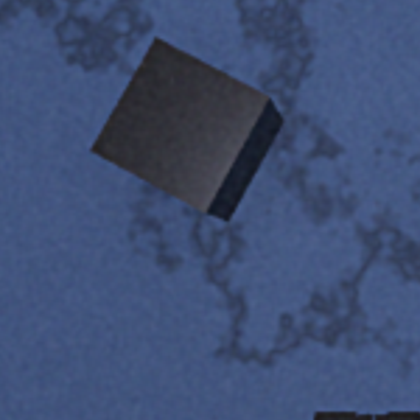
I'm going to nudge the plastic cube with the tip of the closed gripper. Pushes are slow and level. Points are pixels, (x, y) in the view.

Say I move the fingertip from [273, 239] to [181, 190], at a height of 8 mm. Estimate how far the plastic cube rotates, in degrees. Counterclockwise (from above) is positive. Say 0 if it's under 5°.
-41
